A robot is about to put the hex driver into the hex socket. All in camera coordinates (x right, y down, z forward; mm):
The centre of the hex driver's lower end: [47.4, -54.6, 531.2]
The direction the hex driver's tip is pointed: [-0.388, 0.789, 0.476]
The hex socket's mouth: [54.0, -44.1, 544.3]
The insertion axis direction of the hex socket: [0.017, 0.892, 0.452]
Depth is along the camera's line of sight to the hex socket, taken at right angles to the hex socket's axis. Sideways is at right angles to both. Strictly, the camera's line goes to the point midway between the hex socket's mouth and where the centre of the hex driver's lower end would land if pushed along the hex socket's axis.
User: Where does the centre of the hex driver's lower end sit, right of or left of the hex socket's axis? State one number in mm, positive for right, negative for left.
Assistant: -5.7

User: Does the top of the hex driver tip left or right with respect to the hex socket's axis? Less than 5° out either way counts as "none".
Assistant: Right

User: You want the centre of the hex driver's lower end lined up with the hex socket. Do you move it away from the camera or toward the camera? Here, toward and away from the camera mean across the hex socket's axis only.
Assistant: Away

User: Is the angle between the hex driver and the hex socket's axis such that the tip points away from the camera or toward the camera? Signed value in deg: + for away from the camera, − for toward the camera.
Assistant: 2
